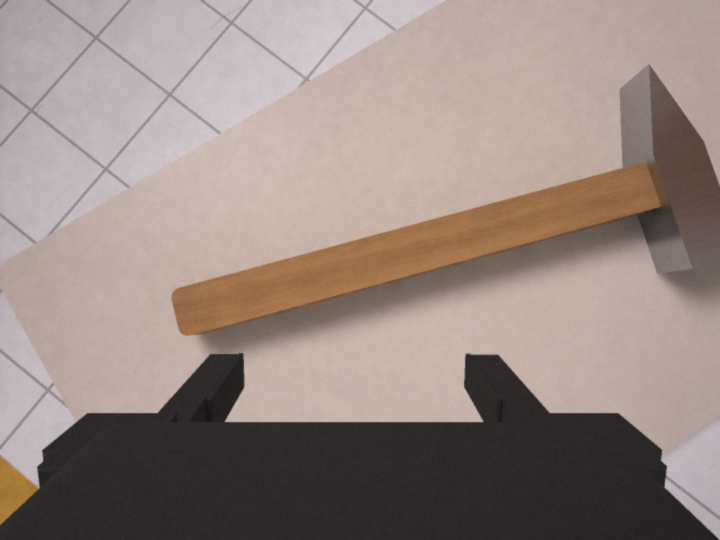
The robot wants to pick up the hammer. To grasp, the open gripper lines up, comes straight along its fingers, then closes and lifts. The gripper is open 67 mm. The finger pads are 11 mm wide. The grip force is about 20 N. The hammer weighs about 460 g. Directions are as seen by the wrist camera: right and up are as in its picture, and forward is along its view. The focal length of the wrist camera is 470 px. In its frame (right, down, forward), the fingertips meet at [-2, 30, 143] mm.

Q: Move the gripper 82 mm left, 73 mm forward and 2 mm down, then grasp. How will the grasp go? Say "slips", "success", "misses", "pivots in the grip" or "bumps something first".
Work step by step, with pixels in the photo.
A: Open fingertips: [106, 340] and [252, 341]
Their height above the table: 21 mm
Way in: clear.
Between the pads: nothing. They close 2 mm short of it.
Answer: misses

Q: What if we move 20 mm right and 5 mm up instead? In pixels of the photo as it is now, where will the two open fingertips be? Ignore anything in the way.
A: [311, 353] and [530, 353]

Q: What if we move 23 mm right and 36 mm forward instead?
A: [329, 349] and [504, 350]
